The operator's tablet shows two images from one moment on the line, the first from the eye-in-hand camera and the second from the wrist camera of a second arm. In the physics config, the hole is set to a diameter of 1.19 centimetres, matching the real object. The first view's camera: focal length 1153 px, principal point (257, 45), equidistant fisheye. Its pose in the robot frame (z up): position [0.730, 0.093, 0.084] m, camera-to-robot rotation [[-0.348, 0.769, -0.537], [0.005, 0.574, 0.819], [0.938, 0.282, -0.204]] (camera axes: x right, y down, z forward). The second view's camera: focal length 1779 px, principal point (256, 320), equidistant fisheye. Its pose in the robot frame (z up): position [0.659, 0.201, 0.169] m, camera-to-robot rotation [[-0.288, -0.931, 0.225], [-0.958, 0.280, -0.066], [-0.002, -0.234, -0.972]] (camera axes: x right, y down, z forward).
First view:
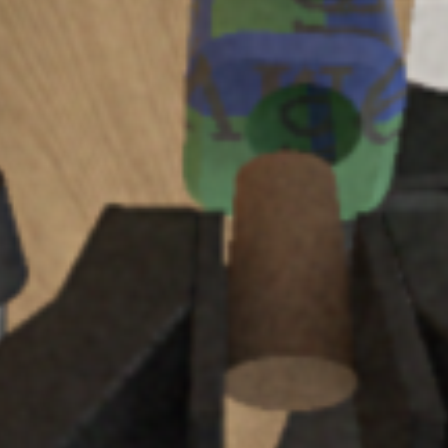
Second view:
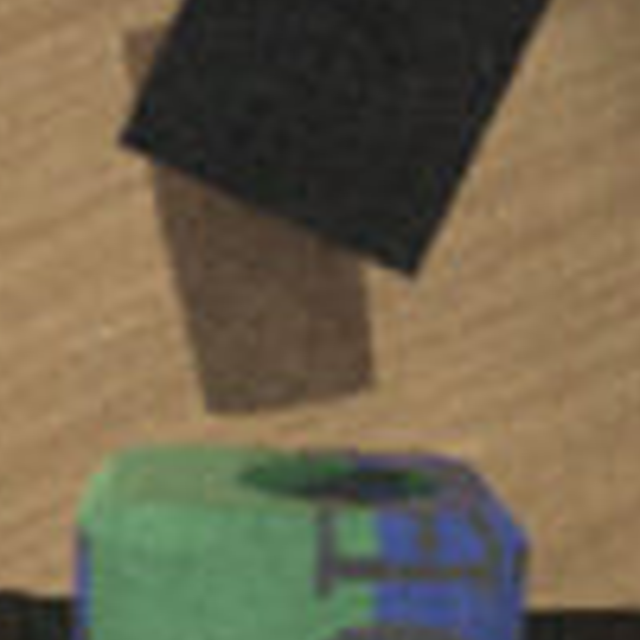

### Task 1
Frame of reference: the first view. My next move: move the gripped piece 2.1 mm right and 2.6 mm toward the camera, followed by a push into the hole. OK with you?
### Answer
Not yet. Swing the gripped piece's tail end 12 degrees toward the camera, pivoting on its tip. Then make that move, and push it straight in.
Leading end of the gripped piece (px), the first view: (285, 181)
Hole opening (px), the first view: (304, 129)
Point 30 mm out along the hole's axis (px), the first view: (319, 368)
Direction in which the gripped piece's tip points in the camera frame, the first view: [0.00, -0.76, 0.66]
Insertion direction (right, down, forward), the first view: [-0.01, -0.60, 0.80]
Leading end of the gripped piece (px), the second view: (290, 394)
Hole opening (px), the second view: (337, 481)
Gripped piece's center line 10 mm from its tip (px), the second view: (261, 225)
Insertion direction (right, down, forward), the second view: [-0.04, 0.99, 0.11]
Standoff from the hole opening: 4.7 mm
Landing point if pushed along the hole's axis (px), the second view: (287, 473)
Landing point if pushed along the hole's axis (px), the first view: (284, 149)
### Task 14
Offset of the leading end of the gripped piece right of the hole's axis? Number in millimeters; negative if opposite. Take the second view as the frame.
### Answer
-2.9
